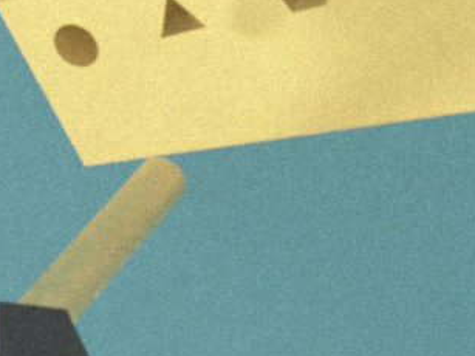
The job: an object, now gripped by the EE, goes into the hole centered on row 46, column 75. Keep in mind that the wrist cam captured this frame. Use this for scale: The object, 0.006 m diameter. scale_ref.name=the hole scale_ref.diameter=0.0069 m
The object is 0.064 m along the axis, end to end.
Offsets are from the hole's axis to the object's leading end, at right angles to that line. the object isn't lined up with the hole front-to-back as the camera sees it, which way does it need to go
back, away from the camera

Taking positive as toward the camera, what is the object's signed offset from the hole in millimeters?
+8 mm

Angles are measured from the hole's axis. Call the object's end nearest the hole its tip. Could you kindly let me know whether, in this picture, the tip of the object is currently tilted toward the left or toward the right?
The tip is tilted toward the right.

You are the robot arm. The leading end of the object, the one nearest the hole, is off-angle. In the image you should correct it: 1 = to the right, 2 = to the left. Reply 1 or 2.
2

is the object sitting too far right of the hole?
yes
